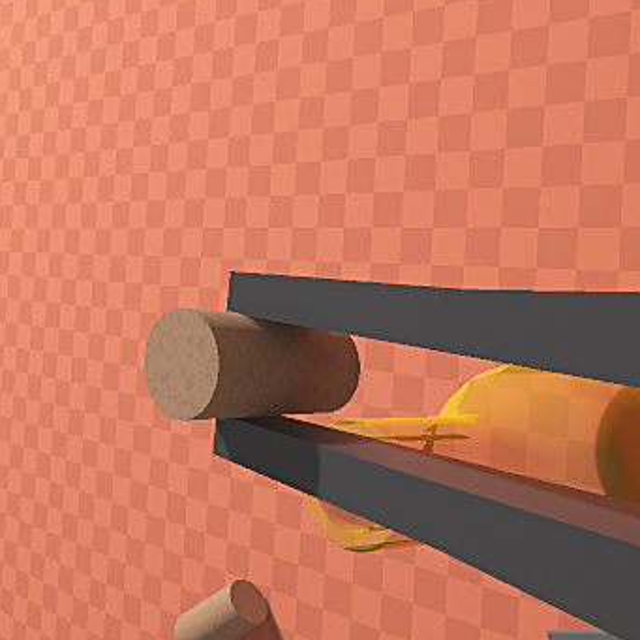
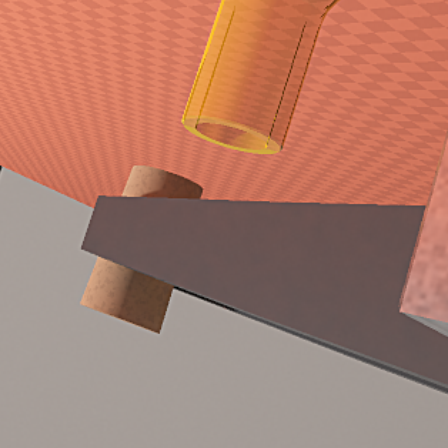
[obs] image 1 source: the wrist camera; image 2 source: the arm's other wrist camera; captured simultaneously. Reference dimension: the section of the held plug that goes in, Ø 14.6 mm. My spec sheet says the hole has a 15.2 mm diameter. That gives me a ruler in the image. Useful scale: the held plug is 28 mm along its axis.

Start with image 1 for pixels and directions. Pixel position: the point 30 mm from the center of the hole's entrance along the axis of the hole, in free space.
(215, 494)
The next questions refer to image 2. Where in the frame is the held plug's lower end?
(167, 178)
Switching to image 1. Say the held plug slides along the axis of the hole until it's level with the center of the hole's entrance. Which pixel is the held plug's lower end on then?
(395, 367)
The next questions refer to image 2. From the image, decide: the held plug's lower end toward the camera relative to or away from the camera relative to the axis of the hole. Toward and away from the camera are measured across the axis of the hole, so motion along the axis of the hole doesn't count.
Toward
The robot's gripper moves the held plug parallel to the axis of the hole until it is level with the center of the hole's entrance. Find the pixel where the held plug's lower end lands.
(193, 99)
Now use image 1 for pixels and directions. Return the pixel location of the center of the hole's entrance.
(350, 485)
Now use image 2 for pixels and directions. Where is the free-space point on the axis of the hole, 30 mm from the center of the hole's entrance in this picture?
(187, 269)
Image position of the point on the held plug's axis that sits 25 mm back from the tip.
(125, 301)
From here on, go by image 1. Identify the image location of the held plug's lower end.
(323, 366)
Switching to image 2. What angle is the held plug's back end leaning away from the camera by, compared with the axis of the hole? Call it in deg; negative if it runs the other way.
0
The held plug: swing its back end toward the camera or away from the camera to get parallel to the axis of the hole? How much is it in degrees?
0°
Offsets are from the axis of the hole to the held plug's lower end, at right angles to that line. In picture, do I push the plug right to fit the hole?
Yes
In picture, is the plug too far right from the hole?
No
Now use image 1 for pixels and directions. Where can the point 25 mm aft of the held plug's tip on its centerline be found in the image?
(198, 364)
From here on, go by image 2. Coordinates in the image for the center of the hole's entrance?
(230, 136)
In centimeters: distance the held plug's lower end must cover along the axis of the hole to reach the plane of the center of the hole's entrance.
1.64 cm
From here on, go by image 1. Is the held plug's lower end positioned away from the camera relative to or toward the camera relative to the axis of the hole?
Toward
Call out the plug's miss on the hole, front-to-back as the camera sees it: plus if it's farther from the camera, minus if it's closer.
-10.8 mm
